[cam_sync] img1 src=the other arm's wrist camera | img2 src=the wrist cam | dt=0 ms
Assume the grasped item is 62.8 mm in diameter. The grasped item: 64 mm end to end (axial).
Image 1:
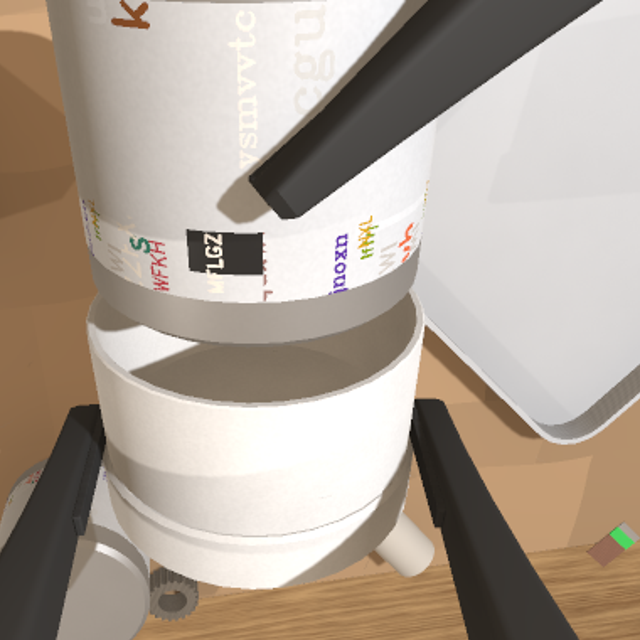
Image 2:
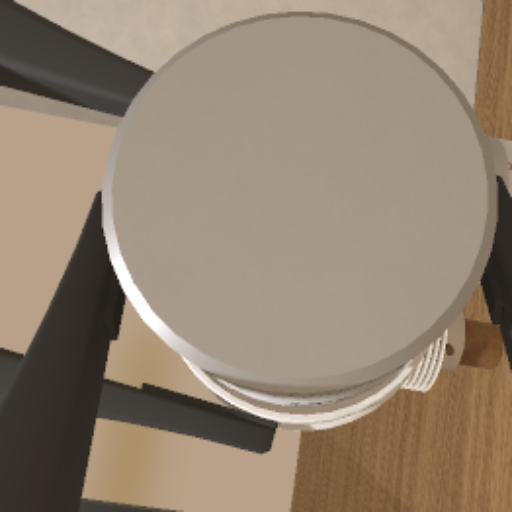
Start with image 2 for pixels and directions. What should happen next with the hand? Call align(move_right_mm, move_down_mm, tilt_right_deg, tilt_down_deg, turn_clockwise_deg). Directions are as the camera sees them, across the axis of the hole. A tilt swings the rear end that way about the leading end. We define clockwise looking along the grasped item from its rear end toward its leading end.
align(0.0, 0.0, 0, 0, 0)
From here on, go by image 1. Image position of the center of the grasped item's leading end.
x=255, y=265
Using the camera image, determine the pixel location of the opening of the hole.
x=255, y=305
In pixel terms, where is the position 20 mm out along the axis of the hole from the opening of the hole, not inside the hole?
x=254, y=213
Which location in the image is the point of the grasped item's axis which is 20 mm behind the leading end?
x=253, y=165
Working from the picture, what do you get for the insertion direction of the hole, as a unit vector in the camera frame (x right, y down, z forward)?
[0.00, 0.79, 0.61]
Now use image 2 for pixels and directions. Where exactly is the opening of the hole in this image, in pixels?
x=303, y=271
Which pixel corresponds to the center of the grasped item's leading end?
x=303, y=264
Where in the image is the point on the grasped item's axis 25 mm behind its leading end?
x=302, y=240
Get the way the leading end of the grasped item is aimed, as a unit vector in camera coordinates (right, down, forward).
[-0.01, 0.31, 0.95]
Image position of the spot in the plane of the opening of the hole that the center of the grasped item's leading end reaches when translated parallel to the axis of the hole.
x=303, y=271
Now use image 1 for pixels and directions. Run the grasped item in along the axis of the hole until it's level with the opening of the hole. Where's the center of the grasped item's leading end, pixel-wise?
x=255, y=305
